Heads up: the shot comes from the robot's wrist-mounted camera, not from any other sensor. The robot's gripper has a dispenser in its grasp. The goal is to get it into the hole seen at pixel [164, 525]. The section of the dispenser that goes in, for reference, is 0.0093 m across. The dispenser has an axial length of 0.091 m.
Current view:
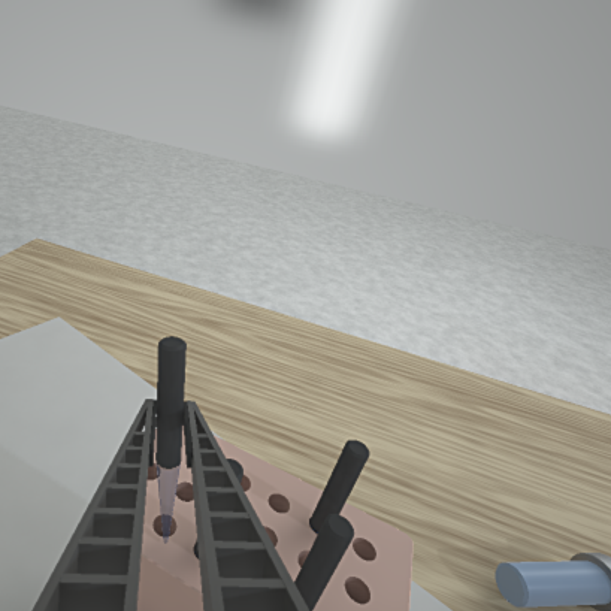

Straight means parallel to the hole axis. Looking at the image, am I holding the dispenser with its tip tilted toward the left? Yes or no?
No
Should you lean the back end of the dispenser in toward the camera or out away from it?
toward
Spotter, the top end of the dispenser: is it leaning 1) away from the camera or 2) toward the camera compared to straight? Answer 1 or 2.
1
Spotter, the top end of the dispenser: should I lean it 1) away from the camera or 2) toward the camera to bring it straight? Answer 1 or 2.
2
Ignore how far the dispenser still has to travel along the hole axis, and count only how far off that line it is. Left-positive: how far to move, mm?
2 mm
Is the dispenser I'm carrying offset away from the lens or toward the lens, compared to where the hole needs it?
It's offset toward the lens.
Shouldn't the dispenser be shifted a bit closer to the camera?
No
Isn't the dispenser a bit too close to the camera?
Yes
